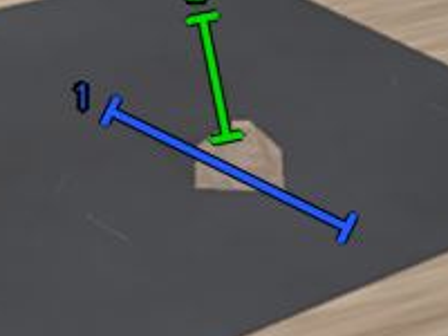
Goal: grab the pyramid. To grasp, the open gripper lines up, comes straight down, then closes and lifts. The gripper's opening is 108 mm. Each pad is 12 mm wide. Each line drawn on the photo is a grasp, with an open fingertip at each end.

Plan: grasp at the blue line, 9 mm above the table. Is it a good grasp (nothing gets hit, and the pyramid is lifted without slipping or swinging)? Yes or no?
No
